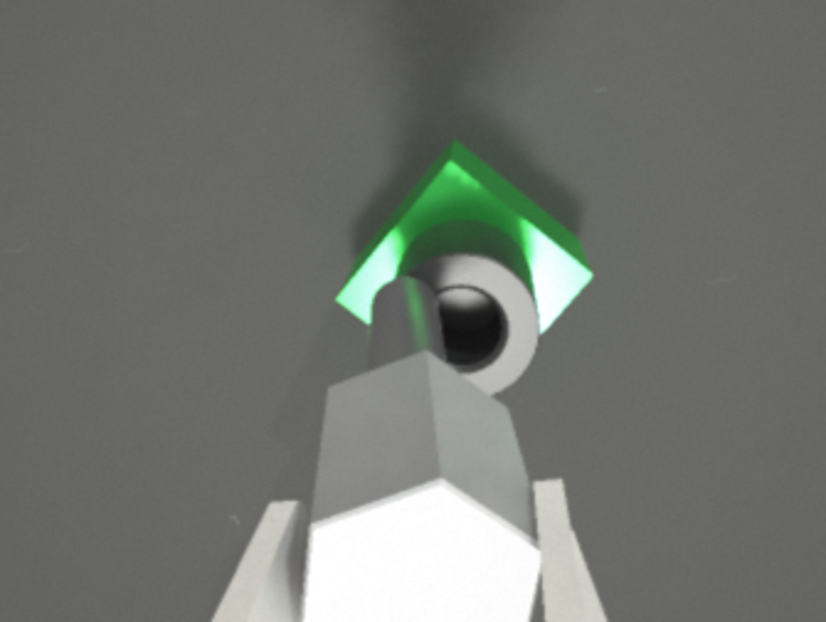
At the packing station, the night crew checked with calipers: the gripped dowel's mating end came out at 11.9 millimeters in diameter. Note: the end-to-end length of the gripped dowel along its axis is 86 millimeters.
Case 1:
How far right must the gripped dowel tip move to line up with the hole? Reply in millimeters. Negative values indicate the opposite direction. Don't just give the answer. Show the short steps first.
Tip at (403, 309), hole at (461, 330)
Gap along the axis ≈ 1.9 mm
Pushed straight in, it lands at (404, 305)
Its miss has a component of 59.6 px left
Scale that way ≈ 5.63 px/mm
Offset = 59.6 / 5.63 = 10.6 mm
Final answer: 10.6
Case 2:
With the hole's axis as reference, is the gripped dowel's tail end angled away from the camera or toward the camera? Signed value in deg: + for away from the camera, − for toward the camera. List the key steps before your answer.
Tip at (403, 309)
50 mm back along its center line: (411, 434)
If it were straight, that would be at (373, 437)
The difference has a component of 7.9 px toward the camera
At about 6.96 px/mm, that's 7.9 / 6.96 = 1.1 mm
Its tail end leans asin(1.1 / 50) = 1° that way, so its tip points away from the camera
Final answer: -1
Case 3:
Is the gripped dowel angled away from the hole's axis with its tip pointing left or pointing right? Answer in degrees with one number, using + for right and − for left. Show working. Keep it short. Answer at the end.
Tip at (403, 309)
50 mm back along its center line: (411, 434)
If it were straight, that would be at (373, 437)
The difference has a component of 36.5 px right
At about 7.86 px/mm, that's 36.5 / 7.86 = 4.6 mm
Its tail end leans asin(4.6 / 50) = 5° that way, so its tip points left
Final answer: -5
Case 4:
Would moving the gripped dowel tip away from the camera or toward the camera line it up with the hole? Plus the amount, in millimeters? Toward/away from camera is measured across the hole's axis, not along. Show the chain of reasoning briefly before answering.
Tip at (403, 309), hole at (461, 330)
Gap along the axis ≈ 1.9 mm
Pushed straight in, it lands at (404, 305)
Its miss has a component of 16.0 px toward the camera
Scale that way ≈ 5.3 px/mm
Offset = 16.0 / 5.3 = 3.0 mm
Final answer: 3.0 mm away
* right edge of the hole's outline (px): (502, 335)
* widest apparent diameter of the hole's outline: 82 px
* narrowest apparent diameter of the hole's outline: 77 px
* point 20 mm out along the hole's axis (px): (458, 373)
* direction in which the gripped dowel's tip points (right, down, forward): [-0.04, -0.26, 0.97]
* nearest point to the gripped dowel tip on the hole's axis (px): (461, 333)
